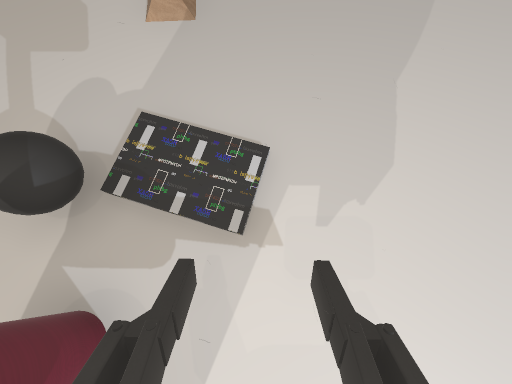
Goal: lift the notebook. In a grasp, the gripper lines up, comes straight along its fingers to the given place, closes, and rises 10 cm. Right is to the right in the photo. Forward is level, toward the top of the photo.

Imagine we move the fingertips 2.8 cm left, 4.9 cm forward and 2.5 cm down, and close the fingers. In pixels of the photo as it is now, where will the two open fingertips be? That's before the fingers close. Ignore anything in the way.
(173, 206) and (266, 208)

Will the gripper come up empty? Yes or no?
Yes
